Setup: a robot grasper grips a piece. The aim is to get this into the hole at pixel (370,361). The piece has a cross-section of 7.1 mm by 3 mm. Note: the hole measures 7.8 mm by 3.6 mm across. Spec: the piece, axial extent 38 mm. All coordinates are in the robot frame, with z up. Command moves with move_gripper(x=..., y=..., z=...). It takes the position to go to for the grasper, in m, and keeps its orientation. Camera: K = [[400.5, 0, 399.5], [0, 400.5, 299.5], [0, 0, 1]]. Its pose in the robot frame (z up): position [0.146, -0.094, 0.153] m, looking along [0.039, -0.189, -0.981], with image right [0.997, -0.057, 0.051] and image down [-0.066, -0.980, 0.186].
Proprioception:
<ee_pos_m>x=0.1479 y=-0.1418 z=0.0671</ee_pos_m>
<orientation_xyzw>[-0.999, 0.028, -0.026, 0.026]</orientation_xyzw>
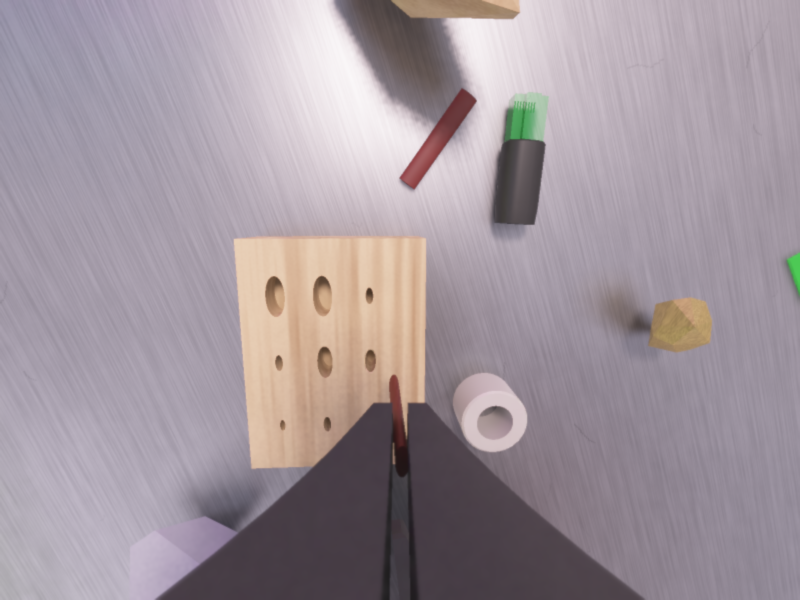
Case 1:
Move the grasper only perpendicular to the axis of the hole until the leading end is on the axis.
move_gripper(x=0.1409, y=-0.1392, z=0.0671)
